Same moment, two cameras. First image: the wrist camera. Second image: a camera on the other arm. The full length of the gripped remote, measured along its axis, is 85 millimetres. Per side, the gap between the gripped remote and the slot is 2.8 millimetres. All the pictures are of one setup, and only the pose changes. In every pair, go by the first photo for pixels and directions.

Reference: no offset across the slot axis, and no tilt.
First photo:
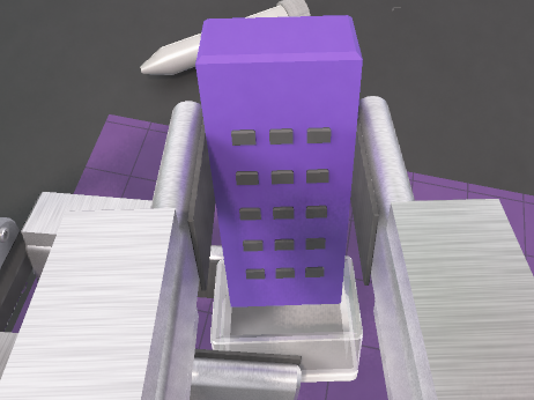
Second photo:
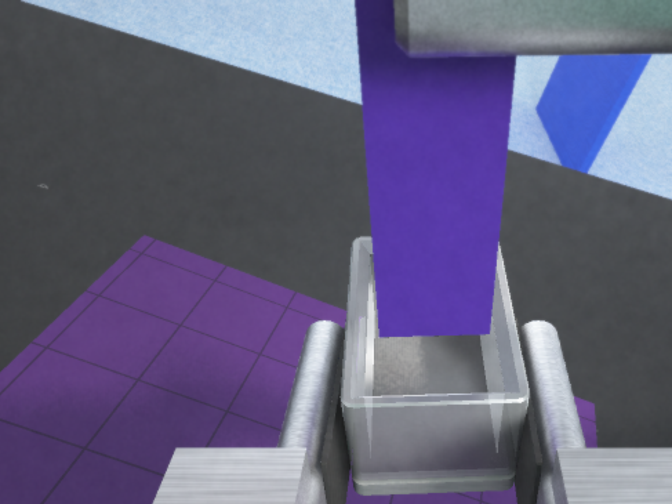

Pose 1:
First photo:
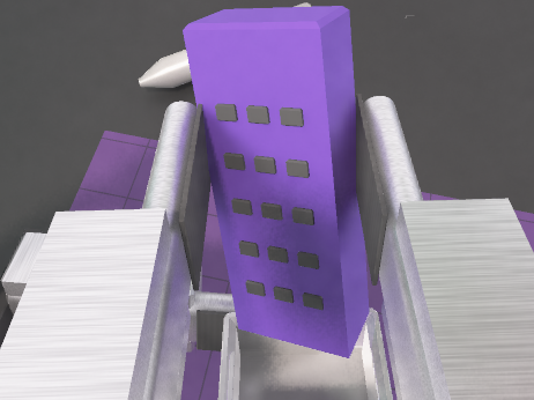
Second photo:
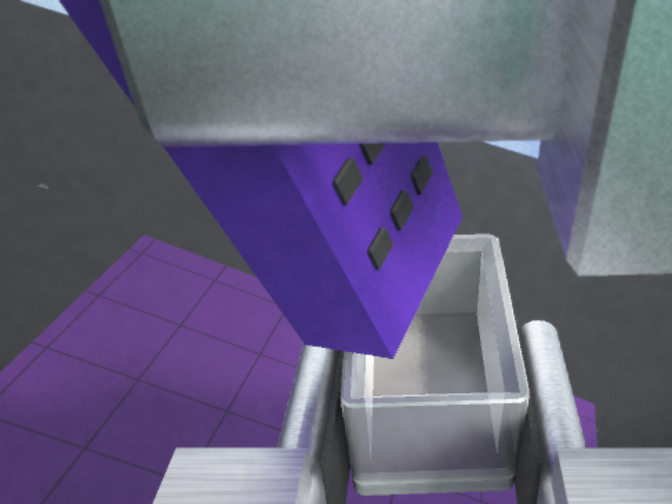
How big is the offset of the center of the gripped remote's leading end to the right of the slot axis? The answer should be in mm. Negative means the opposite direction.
+0.2

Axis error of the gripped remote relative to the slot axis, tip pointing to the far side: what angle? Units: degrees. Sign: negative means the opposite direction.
-17

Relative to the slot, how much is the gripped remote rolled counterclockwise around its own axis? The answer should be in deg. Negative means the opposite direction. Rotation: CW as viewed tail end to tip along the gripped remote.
-26

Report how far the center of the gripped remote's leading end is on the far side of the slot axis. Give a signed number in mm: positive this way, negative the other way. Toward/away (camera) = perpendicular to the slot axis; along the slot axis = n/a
+7.1

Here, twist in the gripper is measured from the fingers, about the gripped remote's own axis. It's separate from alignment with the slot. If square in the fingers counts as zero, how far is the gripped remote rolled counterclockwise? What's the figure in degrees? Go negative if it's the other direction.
-26
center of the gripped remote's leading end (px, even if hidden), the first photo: (304, 324)
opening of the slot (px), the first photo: (303, 358)
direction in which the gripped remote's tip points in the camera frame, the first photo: [0.11, 0.92, 0.38]
